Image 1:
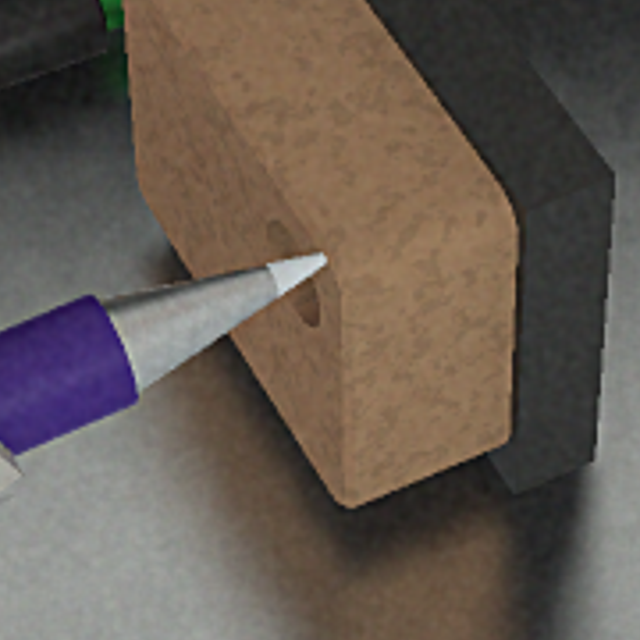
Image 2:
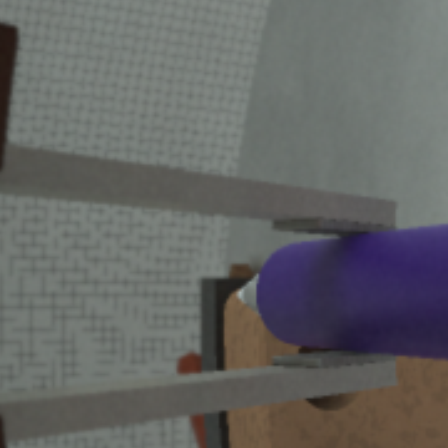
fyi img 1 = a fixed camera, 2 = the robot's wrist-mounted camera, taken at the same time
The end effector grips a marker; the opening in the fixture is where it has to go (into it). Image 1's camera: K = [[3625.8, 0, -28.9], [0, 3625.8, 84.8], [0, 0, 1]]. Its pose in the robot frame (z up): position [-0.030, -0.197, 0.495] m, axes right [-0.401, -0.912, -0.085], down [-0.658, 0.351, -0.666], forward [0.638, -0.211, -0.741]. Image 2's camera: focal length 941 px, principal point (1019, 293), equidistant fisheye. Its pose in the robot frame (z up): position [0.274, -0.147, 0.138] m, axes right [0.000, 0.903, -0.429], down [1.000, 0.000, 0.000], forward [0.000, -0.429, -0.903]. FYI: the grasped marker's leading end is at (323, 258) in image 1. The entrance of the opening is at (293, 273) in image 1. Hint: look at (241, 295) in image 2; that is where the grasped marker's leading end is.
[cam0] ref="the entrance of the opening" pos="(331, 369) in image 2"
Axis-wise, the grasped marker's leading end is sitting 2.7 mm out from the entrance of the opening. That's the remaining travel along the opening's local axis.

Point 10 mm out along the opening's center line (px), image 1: (235, 296)
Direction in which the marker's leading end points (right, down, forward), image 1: [0.91, -0.37, 0.20]
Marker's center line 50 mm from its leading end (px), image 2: (332, 293)
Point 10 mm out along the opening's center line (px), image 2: (348, 371)
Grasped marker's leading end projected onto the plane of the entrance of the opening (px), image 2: (237, 294)
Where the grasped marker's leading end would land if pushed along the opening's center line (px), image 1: (339, 251)
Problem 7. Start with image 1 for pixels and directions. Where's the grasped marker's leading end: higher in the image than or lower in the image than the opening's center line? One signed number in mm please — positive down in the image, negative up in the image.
-0.4
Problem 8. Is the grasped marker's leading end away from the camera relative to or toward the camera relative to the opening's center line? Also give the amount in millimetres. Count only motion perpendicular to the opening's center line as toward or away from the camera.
Toward, 27.7 mm
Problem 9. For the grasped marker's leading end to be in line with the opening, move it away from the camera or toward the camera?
Away
